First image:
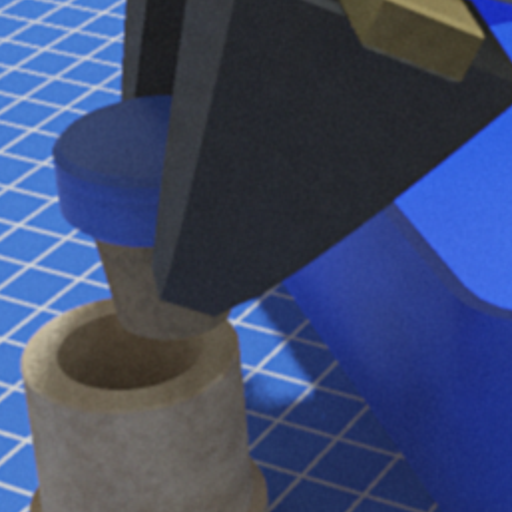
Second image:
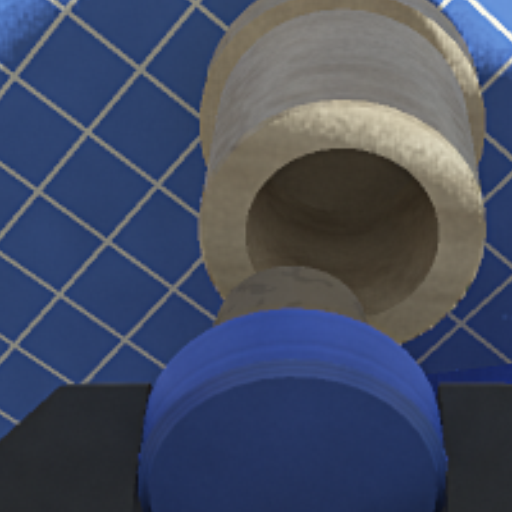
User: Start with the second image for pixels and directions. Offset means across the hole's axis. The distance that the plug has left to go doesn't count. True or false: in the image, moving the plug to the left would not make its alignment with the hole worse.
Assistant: False

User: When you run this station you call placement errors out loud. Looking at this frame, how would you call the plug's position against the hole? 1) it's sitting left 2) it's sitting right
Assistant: 1

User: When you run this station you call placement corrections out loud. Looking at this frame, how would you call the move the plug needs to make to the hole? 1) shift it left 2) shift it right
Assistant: 2

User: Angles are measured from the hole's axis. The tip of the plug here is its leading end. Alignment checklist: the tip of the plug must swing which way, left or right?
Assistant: right

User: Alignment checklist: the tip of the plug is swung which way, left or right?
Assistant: left

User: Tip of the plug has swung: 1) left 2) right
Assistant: 1

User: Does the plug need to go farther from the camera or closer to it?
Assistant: Closer to the camera, by 6.1 mm.

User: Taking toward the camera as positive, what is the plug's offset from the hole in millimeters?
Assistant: -6.1 mm
